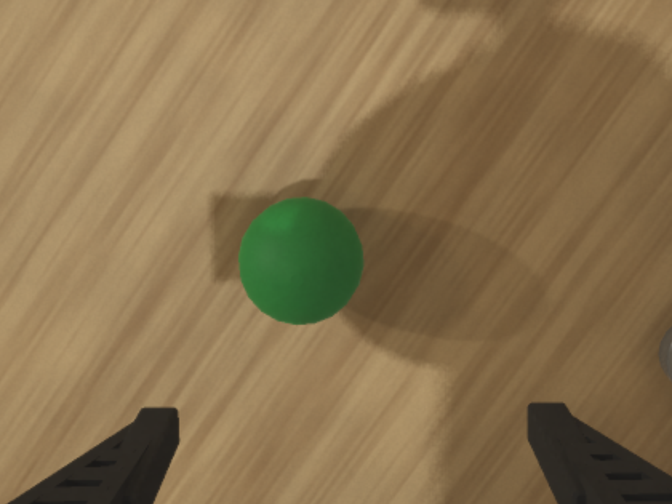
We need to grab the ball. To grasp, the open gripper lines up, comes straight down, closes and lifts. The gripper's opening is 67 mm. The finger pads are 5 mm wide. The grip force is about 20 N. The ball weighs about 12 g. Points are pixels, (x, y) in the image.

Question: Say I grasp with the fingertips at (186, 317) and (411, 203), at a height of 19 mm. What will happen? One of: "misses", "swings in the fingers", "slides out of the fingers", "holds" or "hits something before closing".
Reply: holds
